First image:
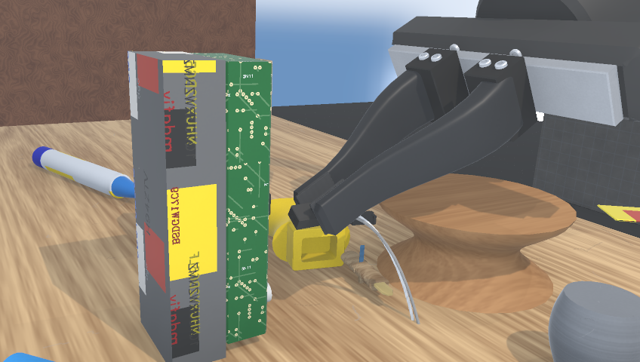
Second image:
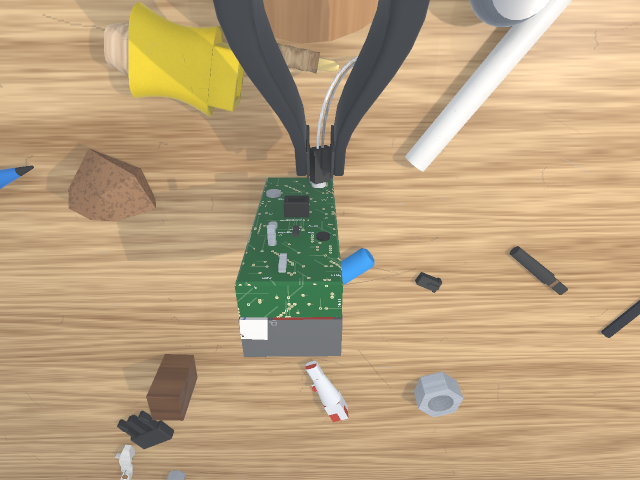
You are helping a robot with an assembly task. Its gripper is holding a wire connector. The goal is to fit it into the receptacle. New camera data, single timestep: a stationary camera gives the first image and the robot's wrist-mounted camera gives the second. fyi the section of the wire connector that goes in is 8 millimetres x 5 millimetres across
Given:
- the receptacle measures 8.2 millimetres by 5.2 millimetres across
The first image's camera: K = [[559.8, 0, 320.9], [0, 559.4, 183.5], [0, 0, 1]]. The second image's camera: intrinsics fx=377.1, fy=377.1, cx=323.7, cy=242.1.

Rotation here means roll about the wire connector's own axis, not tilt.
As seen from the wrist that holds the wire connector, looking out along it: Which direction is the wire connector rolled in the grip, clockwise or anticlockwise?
Anticlockwise
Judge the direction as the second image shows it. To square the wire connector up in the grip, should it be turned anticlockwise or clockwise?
Clockwise
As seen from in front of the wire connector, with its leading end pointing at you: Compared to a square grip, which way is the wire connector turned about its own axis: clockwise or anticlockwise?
Clockwise
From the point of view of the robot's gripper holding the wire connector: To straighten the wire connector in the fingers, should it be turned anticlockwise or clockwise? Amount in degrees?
30° clockwise
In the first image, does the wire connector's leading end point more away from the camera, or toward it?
Toward
